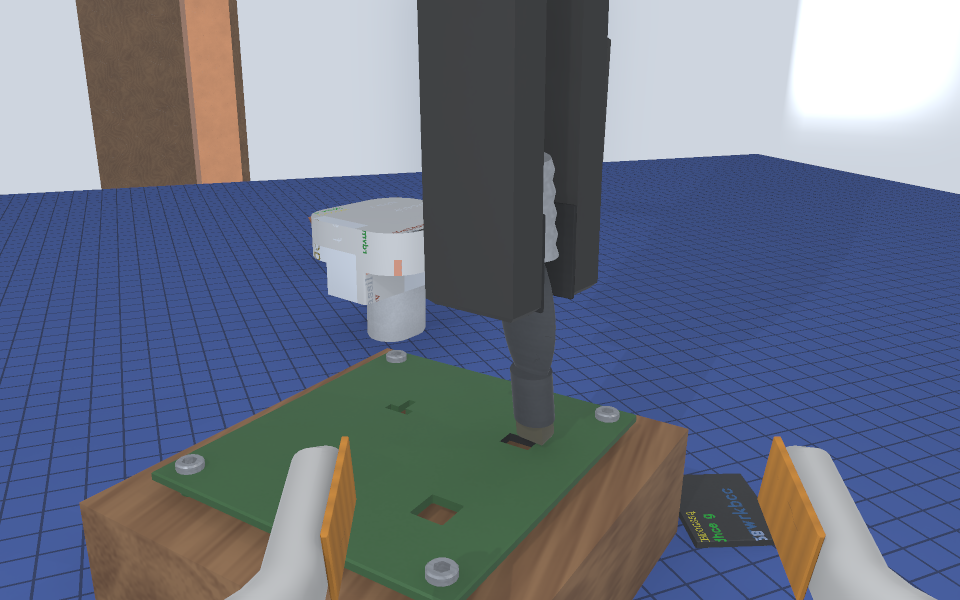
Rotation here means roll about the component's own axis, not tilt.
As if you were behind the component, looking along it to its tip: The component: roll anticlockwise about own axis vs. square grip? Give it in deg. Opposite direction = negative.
0
